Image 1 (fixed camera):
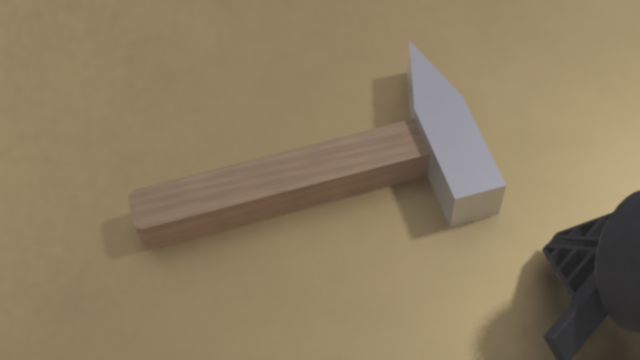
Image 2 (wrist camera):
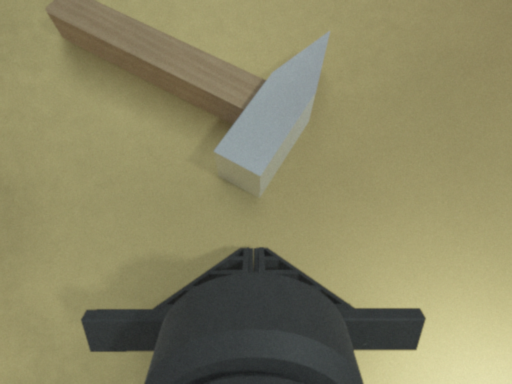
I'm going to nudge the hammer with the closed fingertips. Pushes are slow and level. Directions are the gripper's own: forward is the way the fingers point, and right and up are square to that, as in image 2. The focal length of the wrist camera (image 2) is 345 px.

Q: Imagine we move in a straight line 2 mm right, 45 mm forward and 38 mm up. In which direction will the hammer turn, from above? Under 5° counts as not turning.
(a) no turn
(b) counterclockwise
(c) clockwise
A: a
